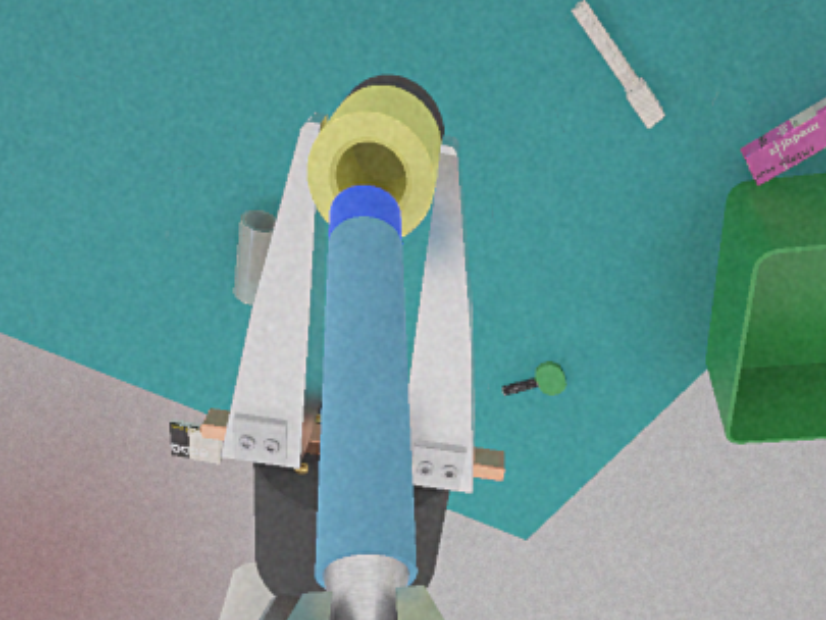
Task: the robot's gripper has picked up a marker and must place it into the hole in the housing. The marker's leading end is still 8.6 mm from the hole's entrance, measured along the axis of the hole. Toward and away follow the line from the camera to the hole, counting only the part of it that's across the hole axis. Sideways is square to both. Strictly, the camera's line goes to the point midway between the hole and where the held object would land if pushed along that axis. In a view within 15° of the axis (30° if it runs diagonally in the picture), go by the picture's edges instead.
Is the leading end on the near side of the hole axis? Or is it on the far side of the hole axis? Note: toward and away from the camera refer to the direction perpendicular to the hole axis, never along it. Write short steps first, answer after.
Leading end at [365, 213], hole at [370, 180]
Gap along the axis ≈ 8.6 mm
Pushed straight in, it lands at [370, 203]
Its miss has a component of 19.9 px to the far side
Scale that way ≈ 3.78 px/mm
Offset = 19.9 / 3.78 = 5.3 mm
Answer: far side
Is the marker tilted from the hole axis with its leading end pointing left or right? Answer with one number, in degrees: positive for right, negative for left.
-14
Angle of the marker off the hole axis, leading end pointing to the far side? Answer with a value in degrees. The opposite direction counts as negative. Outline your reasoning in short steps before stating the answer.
Leading end at [365, 213]
50 mm back along its center line: [365, 360]
If it were straight, that would be at [331, 296]
The difference has a component of 49.8 px to the far side
At about 4.25 px/mm, that's 49.8 / 4.25 = 11.7 mm
Its tail end leans asin(11.7 / 50) = 14° that way, so its leading end points to the near side
Answer: -14
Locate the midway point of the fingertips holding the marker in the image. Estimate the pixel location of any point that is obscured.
[366, 614]
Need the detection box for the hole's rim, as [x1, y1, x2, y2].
[334, 143, 405, 216]
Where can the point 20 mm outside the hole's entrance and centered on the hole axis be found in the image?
[359, 206]
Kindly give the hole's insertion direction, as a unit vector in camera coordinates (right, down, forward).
[0.03, -0.60, 0.80]
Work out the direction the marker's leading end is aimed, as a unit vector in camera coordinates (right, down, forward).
[-0.08, -0.83, 0.56]
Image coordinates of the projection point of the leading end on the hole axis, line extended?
[365, 191]
